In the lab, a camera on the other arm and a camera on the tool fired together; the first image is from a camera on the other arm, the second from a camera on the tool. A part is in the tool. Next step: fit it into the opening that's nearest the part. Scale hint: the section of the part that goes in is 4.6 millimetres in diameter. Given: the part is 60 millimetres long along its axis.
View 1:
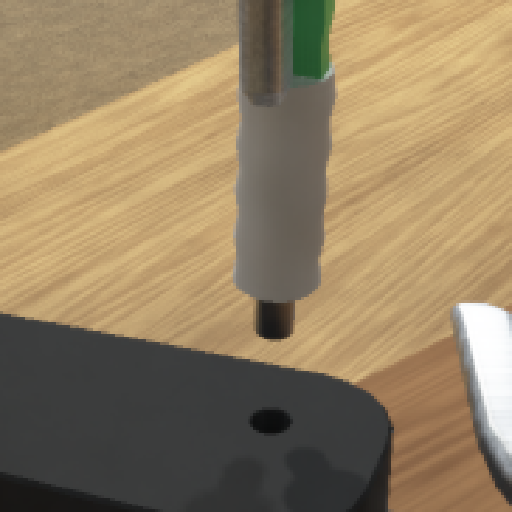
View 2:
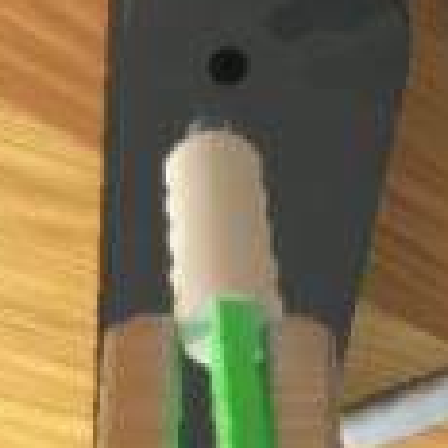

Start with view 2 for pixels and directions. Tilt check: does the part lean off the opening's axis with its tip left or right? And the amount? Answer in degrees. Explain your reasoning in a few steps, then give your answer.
Tip at (209, 131)
30 mm back along its center line: (228, 315)
If it were straight, that would be at (208, 330)
The difference has a component of 20.2 px right
At about 10.77 px/mm, that's 20.2 / 10.77 = 1.9 mm
Its back end leans asin(1.9 / 30) = 4° that way, so its tip points left
Final answer: Left, 4°

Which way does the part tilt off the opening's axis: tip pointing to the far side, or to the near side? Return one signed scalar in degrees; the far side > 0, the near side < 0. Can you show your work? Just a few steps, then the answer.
Tip at (209, 131)
30 mm back along its center line: (228, 315)
If it were straight, that would be at (208, 330)
The difference has a component of 14.2 px to the near side
At about 7.63 px/mm, that's 14.2 / 7.63 = 1.9 mm
Its back end leans asin(1.9 / 30) = 4° that way, so its tip points to the far side
Final answer: 4
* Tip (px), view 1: (274, 329)
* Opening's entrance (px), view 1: (270, 420)
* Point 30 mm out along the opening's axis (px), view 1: (269, 191)
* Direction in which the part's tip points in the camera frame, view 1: [0.01, 0.78, 0.62]
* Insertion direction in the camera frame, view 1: [0.05, 0.83, 0.56]
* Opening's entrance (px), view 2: (229, 67)
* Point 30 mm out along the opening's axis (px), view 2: (231, 246)
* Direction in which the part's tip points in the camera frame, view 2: [-0.06, -0.70, 0.71]
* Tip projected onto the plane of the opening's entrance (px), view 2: (210, 68)
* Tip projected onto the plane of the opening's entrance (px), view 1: (274, 410)

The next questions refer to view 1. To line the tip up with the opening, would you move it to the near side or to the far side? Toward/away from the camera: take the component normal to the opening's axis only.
Near side

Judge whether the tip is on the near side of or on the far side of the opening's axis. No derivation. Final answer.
Far side
